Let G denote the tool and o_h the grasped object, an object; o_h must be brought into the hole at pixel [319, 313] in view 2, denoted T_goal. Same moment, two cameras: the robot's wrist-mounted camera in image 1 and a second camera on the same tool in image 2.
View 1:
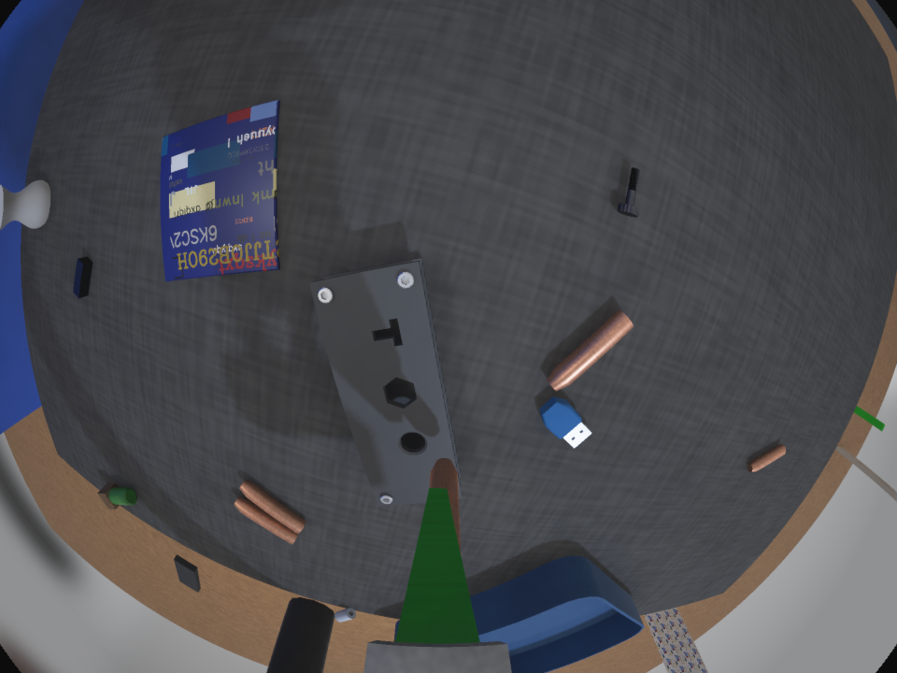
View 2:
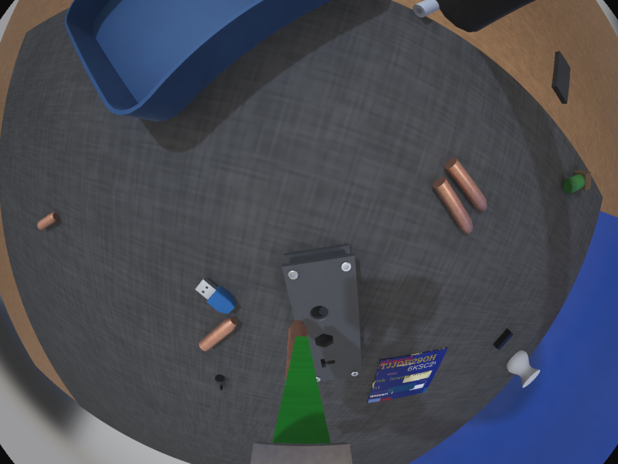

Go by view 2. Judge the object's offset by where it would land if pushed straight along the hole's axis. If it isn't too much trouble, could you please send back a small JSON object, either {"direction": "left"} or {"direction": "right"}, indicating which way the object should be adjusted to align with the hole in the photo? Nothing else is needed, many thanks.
{"direction": "right"}
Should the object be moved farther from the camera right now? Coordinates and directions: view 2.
Yes
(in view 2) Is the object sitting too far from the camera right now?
No
